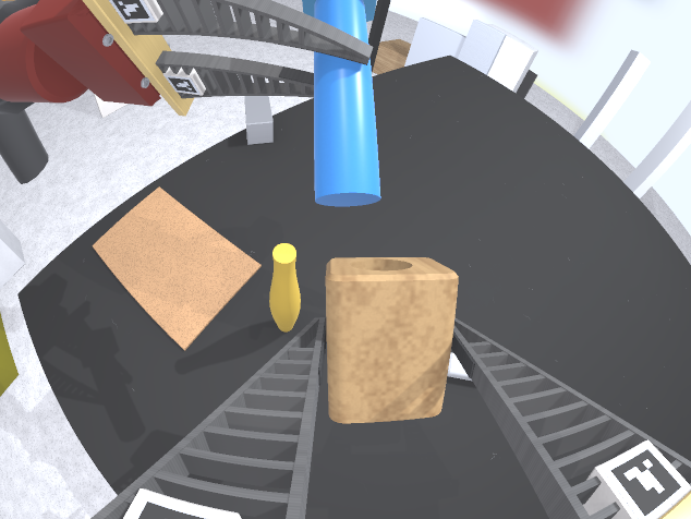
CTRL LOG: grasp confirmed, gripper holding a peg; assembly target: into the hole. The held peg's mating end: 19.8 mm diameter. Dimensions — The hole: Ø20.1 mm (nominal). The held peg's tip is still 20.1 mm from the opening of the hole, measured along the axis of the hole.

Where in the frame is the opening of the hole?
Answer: (381, 264)
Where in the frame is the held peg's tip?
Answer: (347, 200)
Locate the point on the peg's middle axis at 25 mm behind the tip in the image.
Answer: (344, 125)
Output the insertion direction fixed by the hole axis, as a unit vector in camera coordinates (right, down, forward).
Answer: [0.00, 0.99, 0.17]
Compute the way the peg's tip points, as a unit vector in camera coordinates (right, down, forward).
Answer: [0.04, 1.00, -0.02]
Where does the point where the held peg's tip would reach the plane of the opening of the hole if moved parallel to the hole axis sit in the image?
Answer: (347, 266)
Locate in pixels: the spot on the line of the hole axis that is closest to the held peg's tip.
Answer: (381, 200)
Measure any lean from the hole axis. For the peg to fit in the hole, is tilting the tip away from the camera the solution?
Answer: Yes
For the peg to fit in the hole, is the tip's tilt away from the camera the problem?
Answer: No
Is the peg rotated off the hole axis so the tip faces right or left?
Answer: right
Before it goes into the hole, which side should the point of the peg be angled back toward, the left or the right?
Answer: It should be angled back toward the left.
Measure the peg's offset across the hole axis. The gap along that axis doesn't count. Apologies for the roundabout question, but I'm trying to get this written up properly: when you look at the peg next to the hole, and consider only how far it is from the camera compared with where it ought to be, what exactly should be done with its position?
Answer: Move it farther from the camera
